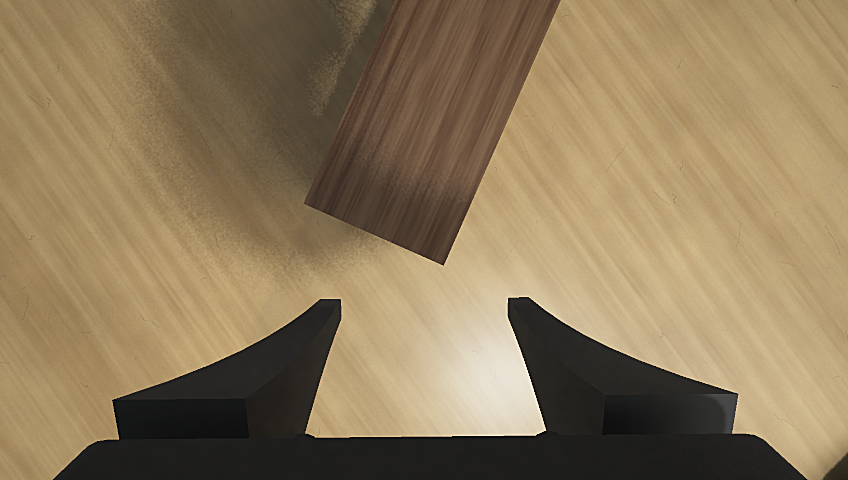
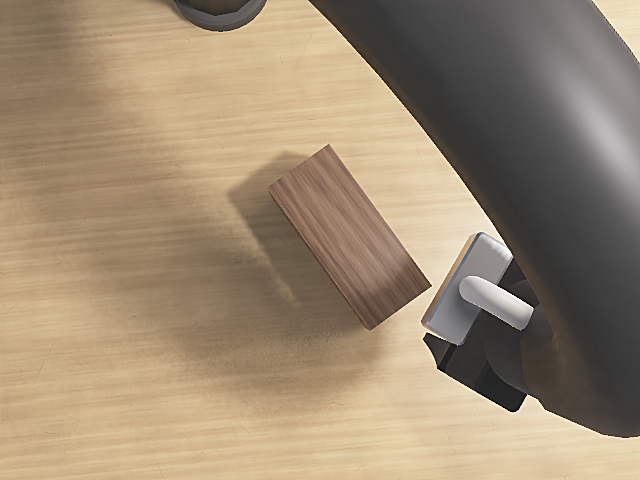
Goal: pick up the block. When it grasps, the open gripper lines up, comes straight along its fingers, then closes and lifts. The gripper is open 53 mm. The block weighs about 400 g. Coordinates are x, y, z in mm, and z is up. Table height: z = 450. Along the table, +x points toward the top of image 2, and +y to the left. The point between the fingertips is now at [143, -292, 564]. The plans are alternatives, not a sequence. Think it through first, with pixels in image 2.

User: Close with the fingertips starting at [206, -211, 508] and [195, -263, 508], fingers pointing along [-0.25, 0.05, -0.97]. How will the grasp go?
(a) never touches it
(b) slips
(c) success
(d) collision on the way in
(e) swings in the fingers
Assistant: Open fingertips: [337, 224] and [401, 236]
Their height above the table: 58 mm
Way in: a finger hits the block at [333, 209].
Answer: d

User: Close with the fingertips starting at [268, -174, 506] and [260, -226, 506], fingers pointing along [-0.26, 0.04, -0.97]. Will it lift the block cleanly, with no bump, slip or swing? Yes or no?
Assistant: Open fingertips: [290, 148] and [355, 157]
Their height above the table: 56 mm
Way in: clear.
The fingers overlap it by 23 mm from their tips.
They meet a corner or a slope.
That's too steep for friction to hold.
Answer: No
